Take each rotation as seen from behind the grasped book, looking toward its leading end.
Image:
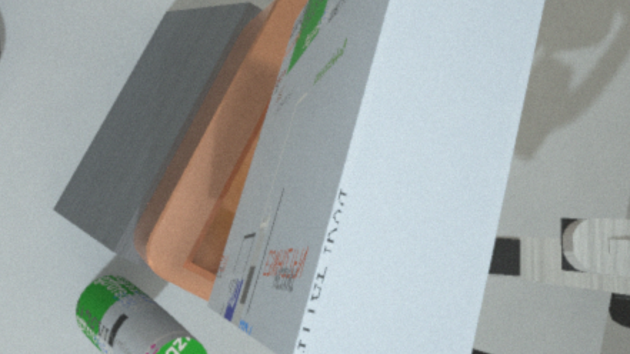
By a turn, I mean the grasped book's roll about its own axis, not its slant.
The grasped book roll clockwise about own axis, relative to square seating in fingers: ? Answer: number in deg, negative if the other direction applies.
21
